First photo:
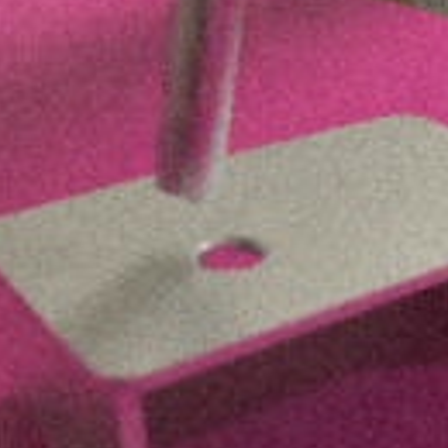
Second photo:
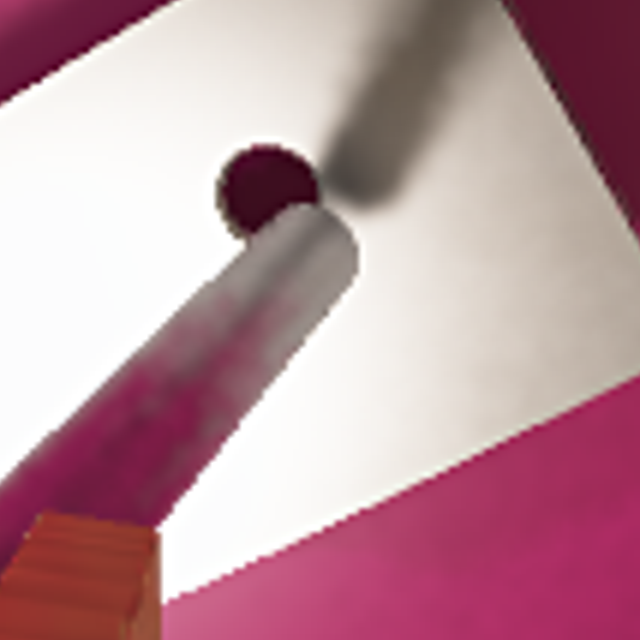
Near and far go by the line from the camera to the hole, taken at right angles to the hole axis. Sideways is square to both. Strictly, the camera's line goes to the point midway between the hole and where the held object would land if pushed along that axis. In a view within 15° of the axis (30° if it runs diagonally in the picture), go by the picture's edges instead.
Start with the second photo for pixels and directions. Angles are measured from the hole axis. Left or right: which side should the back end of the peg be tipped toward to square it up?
Right
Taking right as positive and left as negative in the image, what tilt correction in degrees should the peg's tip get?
-8°
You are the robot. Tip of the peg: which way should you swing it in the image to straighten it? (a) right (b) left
b
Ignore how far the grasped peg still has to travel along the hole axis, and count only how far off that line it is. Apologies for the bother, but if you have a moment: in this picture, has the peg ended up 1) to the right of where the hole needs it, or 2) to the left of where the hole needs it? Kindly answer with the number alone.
1
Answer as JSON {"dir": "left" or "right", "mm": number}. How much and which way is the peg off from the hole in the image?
{"dir": "right", "mm": 5.5}
